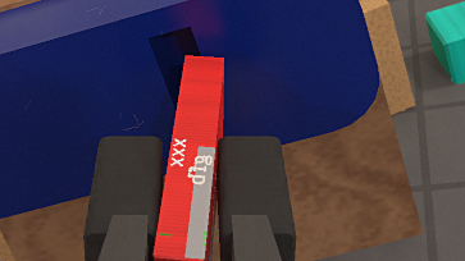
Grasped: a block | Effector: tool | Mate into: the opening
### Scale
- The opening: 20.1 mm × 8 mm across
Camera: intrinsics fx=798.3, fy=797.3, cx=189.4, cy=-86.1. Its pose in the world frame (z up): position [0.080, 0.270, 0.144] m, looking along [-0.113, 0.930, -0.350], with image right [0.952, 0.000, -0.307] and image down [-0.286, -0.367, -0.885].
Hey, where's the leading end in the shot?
[204, 95]

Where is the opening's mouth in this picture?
[186, 78]

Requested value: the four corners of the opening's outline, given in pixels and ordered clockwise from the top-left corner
[147, 38], [190, 26], [223, 116], [182, 127]

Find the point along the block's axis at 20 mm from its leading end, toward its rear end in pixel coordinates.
[193, 184]

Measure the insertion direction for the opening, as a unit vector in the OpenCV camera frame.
[0.00, -0.37, 0.93]

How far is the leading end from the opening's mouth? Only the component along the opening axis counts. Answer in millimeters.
2.0 mm

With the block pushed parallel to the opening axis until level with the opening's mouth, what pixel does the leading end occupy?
[204, 89]

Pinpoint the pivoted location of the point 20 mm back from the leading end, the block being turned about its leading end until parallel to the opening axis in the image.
[207, 168]

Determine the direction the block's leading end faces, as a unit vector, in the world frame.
[0.15, 0.98, 0.13]

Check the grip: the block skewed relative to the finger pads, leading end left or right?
right

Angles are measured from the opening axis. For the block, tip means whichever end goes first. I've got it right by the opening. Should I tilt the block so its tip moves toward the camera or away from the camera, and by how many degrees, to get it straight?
Tip away from the camera, 10°

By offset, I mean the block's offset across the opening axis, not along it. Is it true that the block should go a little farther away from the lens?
No

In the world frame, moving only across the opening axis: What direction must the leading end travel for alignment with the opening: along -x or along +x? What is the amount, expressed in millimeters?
2.5 mm -x

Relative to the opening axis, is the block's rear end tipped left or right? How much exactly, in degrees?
6 deg left

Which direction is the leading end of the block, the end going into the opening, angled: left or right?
right

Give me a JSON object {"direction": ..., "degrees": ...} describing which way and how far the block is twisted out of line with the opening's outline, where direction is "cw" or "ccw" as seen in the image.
{"direction": "cw", "degrees": 18}

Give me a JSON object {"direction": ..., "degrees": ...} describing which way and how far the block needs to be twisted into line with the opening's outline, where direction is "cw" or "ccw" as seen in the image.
{"direction": "ccw", "degrees": 18}
